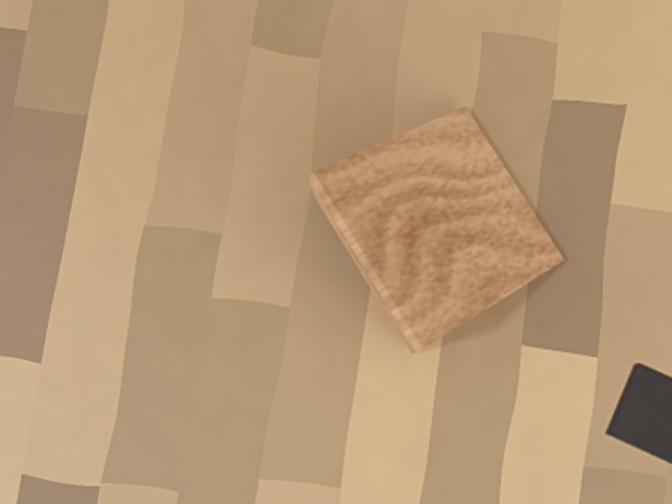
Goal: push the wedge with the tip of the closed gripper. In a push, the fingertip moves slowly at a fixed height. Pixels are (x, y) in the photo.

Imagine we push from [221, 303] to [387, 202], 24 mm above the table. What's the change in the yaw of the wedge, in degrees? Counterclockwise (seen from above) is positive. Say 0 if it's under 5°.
-31
